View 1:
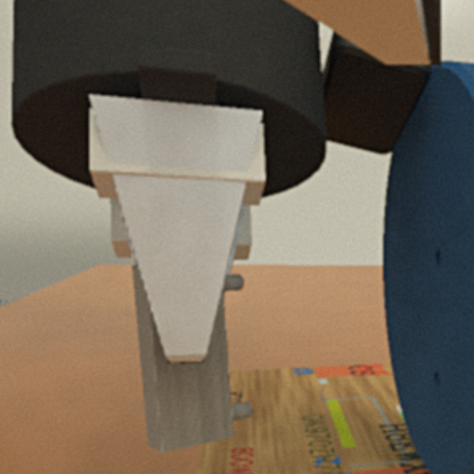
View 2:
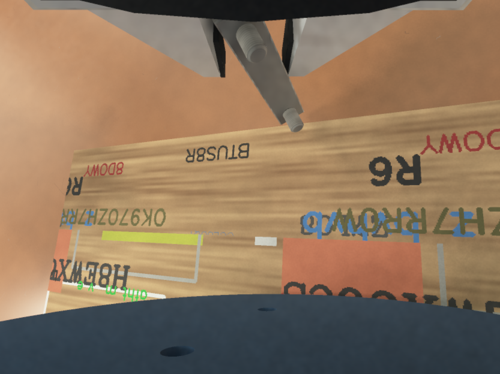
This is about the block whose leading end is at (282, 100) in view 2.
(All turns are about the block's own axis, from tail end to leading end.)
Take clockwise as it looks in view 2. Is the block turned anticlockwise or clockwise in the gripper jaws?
Anticlockwise
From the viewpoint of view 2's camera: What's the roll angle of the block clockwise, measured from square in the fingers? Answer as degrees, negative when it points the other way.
-22
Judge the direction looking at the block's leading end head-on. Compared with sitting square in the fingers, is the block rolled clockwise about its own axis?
No
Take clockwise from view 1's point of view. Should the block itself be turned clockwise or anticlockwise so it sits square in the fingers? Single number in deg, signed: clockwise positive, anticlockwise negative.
-22
